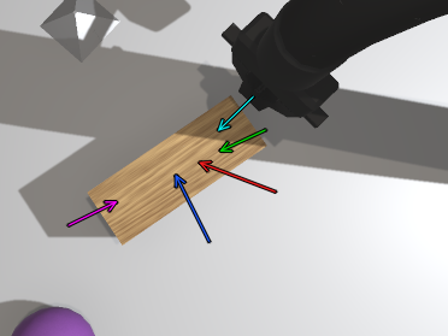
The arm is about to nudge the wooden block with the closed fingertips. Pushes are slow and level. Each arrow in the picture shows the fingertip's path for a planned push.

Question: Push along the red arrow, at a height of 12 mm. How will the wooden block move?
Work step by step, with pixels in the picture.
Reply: The push goes from (275, 191) to (200, 162).
In the picture, it goes mostly left.
The center of mass is at (175, 172).
The push's line passes above the center of mass.
Pushing left, above the center of mass, turns it counterclockwise.
Answer: It slides, and turns counterclockwise by about 40° (seen from above).
